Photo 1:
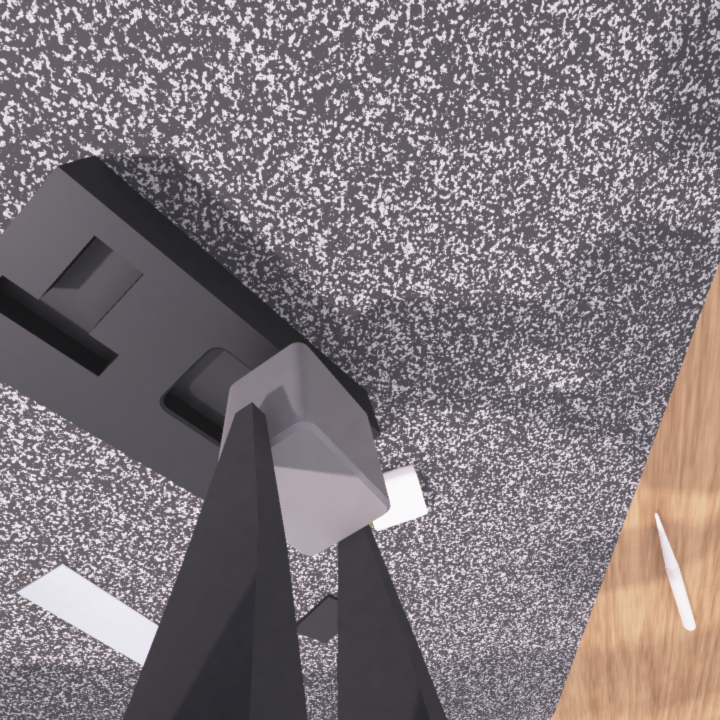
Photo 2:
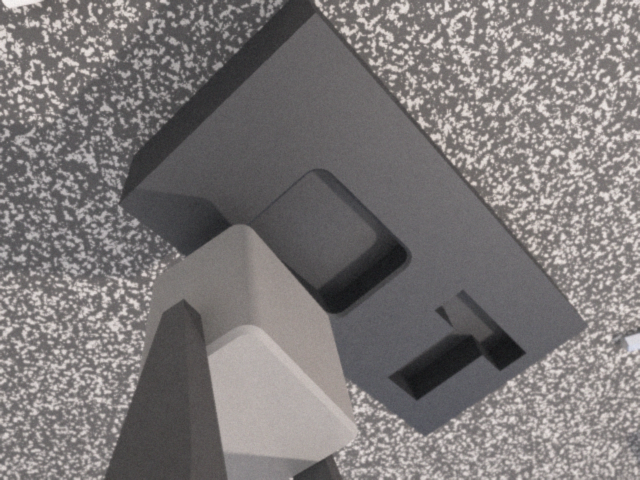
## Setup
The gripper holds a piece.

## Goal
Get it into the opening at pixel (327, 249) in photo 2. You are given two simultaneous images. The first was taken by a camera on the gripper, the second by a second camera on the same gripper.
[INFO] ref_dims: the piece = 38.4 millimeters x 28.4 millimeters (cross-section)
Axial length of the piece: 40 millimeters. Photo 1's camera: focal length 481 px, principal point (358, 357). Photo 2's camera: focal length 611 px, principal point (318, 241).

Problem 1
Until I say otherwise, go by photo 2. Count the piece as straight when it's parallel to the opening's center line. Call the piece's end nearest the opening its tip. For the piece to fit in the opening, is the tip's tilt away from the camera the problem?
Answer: Yes
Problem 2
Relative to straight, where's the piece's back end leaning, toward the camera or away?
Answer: It's leaning toward the camera.
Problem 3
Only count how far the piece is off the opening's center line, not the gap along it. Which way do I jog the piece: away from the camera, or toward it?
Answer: toward
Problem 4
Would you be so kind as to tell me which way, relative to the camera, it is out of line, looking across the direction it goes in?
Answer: Away from the camera
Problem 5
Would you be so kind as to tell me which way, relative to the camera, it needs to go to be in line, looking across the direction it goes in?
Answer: Toward the camera
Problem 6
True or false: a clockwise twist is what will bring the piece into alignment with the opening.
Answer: False
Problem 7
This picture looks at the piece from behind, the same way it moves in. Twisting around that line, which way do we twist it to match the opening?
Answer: Counterclockwise.
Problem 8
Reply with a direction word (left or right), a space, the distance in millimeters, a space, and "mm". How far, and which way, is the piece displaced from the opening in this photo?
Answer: left 22.7 mm
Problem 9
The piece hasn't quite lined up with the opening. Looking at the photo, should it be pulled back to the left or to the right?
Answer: It should be pulled back to the right.
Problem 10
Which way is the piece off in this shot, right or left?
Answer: It's off to the left.
